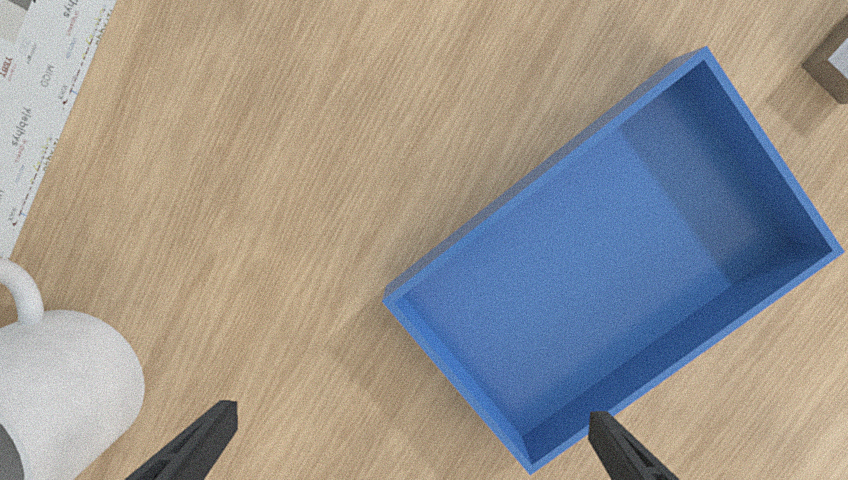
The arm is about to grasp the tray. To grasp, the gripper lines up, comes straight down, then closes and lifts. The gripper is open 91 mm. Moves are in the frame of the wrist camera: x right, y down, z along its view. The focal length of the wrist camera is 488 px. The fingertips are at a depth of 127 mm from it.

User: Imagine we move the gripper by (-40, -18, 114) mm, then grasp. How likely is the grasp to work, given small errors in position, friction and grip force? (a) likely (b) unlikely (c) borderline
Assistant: a

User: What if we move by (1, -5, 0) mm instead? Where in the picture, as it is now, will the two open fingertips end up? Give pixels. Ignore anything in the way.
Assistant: (241, 395) and (592, 405)

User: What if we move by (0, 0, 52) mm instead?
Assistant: (292, 363) and (540, 371)

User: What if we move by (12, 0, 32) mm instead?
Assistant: (311, 379) and (590, 387)
